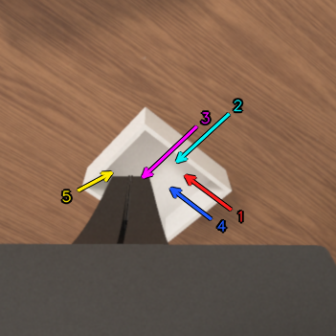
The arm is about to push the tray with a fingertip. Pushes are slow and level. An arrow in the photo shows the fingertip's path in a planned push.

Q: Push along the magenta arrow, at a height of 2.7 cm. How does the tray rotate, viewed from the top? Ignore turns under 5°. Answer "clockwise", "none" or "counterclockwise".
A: counterclockwise
